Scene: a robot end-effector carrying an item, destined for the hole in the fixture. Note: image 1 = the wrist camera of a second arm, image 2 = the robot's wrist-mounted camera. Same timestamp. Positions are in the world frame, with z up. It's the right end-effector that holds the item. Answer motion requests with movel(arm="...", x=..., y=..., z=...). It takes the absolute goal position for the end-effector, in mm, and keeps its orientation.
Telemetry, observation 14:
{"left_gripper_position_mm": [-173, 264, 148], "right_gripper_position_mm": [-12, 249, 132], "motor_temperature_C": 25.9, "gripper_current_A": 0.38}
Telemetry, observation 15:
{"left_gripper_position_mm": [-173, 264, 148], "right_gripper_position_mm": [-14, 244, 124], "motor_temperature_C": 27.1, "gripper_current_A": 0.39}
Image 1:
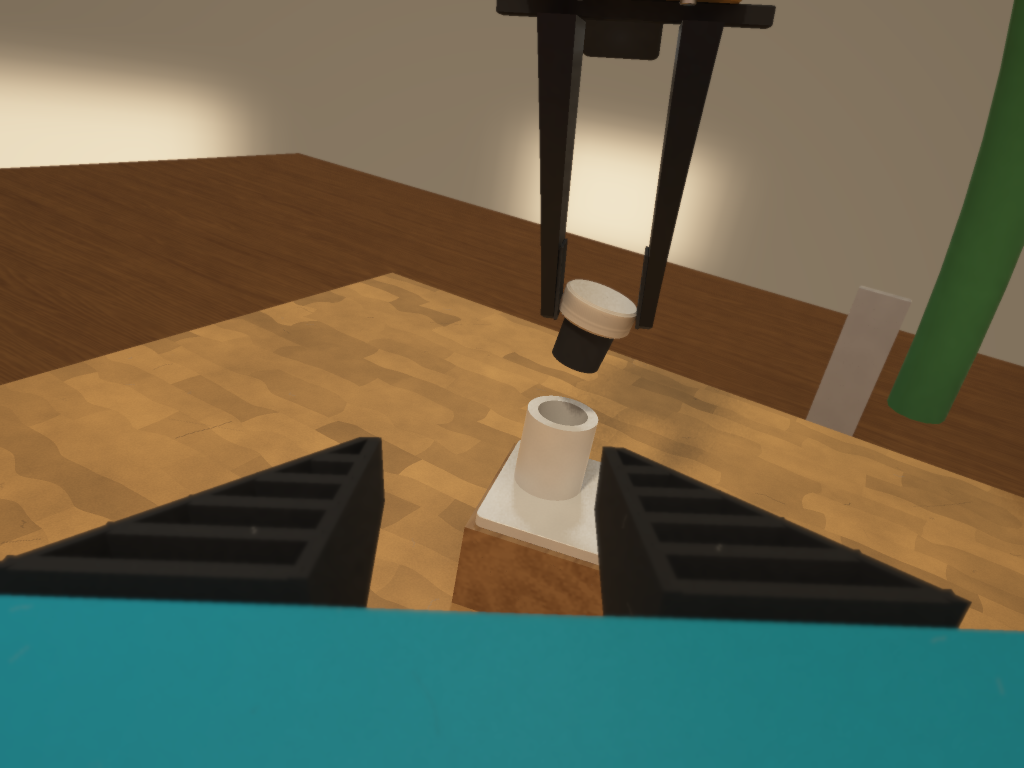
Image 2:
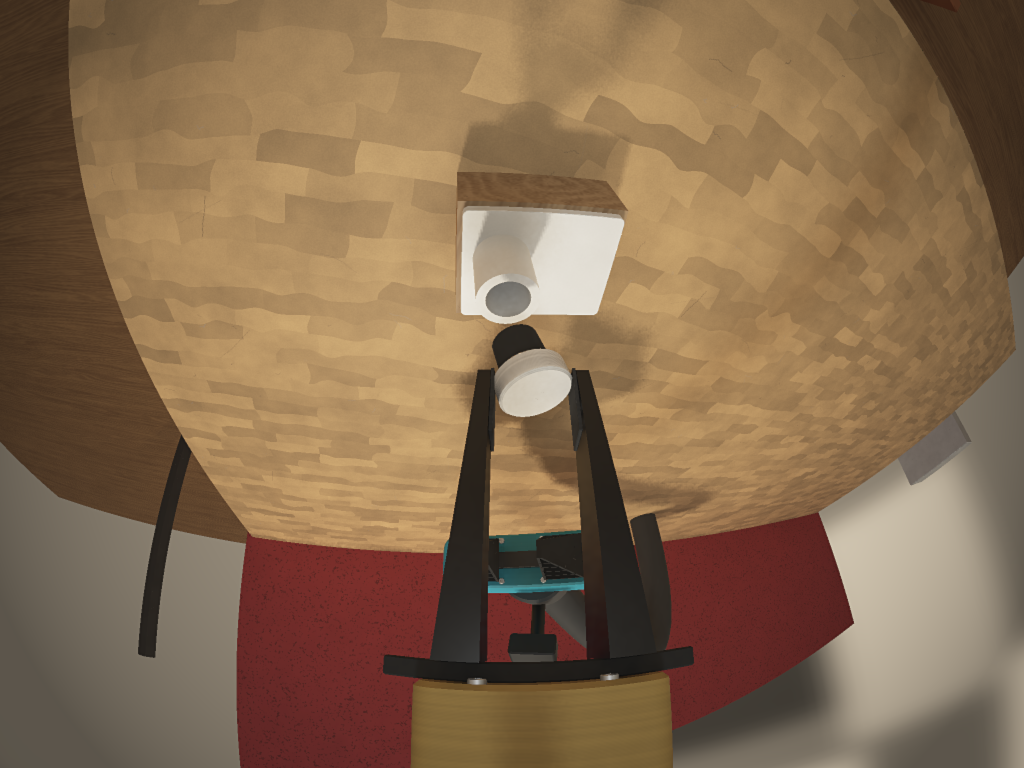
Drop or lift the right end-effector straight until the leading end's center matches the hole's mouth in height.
movel(arm="right", x=-14, y=244, z=99)
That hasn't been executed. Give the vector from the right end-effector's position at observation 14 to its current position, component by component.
[-2, -5, -8]
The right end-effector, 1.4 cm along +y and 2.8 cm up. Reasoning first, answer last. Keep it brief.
Now at [-14, 244, 124]
Move by [0, 14, 28]
x: -14 + 0 = -14
y: 244 + 14 = 258
z: 124 + 28 = 152
Final answer: movel(arm="right", x=-14, y=258, z=152)
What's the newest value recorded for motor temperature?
27.1 C
